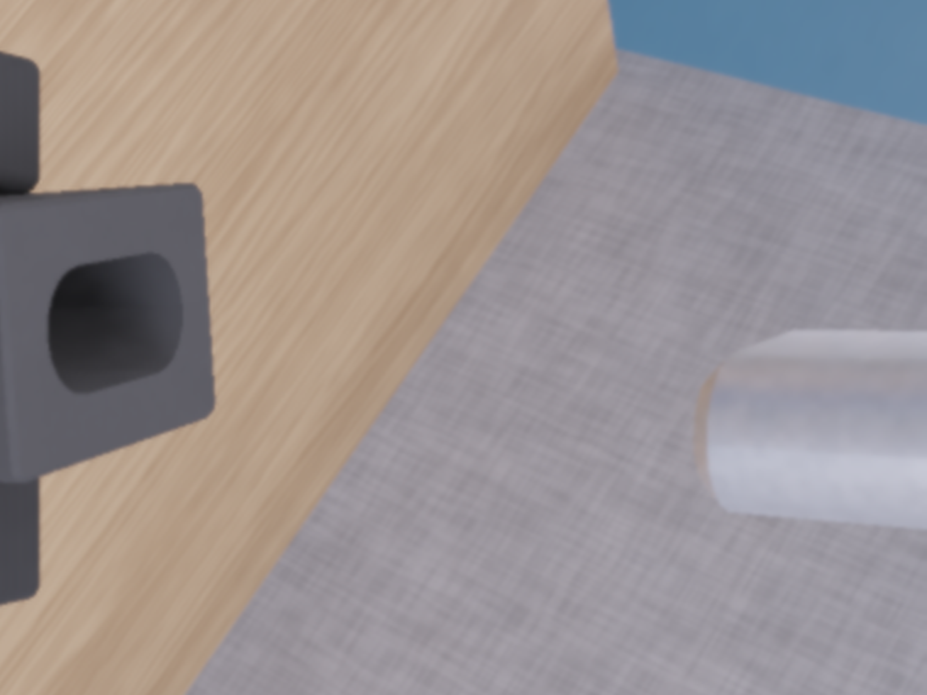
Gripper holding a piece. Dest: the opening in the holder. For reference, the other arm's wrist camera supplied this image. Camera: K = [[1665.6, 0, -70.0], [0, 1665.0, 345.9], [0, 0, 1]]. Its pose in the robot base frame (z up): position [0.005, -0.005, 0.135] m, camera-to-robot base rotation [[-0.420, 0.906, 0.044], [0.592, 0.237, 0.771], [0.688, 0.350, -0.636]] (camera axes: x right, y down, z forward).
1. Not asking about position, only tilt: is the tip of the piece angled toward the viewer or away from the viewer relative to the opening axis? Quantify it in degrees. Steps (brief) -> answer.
If it were straight, the piece would be seen about 79° from end-on
It's seen about 72° from end-on
Its tail end leans 79 - 72 = 7° toward the viewer, so its tip points away from the viewer
So: away, 7°

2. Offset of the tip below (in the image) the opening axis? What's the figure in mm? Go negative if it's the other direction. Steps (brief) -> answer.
Tip at x=746, y=416, opening at x=119, y=321
Gap along the axis ≈ 37.7 mm
Pushed straight in, it lands at x=124, y=400
Its miss has a component of 79.1 px toward the bottom of the picture
Scale that way ≈ 15.17 px/mm
Offset = 79.1 / 15.17 = 5.2 mm
So: 5.2

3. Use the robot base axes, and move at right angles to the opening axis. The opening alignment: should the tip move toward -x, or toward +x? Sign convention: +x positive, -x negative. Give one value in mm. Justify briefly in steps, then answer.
Move toward the bottom of the picture ≈ -5.2 mm, along [0.91, 0.23, 0.35]
Move away from the viewer ≈ -0.7 mm, along [-0.21, 0.97, -0.08]
x: -5.2 × 0.91 + -0.7 × -0.21 = -4.6 mm
So: -4.6

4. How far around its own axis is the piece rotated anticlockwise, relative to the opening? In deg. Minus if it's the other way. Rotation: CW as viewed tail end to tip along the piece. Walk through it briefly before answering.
Across its tip, its midline runs from x=745, y=359 to x=747, y=472
Matched to the opening, that would run from x=745, y=359 to x=747, y=472
So it's rolled about 0°
So: 0

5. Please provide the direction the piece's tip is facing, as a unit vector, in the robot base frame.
[0.31, 0.11, -0.94]

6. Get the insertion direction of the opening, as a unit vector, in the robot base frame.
[0.36, 0.00, -0.93]

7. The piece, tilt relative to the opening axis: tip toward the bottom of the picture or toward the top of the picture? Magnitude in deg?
up, 1°

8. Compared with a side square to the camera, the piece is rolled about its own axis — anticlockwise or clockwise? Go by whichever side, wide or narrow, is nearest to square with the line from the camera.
anticlockwise

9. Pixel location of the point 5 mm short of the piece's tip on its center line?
x=851, y=421

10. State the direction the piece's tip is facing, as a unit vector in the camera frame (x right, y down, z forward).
[-0.71, -0.02, 0.70]

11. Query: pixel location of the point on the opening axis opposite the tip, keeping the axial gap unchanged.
x=743, y=316

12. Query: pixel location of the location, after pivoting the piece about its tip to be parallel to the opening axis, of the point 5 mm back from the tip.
x=854, y=419

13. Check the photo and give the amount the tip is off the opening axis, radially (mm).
5.3 mm
